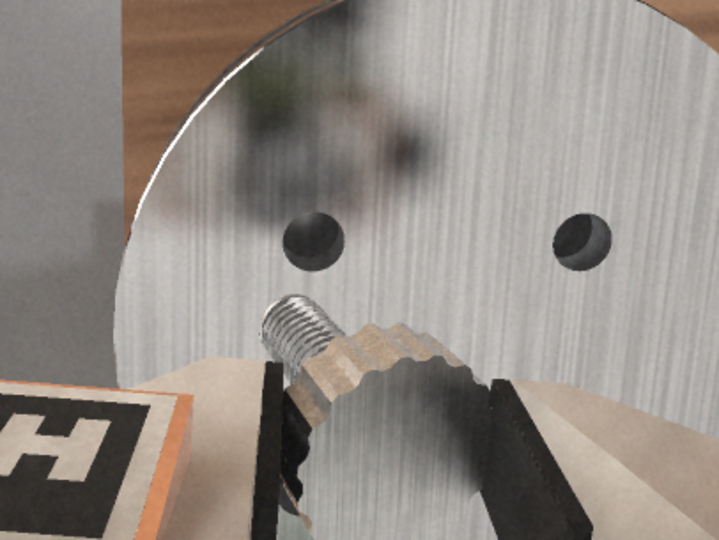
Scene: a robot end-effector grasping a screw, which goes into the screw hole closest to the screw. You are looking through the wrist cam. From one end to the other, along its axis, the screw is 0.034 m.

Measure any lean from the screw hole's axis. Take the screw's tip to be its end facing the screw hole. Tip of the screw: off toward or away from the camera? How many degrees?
Toward, 6°
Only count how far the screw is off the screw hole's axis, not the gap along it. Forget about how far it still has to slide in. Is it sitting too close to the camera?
No
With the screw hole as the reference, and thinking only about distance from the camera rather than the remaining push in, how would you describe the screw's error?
Further from the camera than the target
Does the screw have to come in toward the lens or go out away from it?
in
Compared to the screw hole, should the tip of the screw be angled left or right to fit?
Right.
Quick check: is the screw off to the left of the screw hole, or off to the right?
It's off to the left.
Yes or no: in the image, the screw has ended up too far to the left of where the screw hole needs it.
Yes
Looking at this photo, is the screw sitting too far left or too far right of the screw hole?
It's sitting too far left.
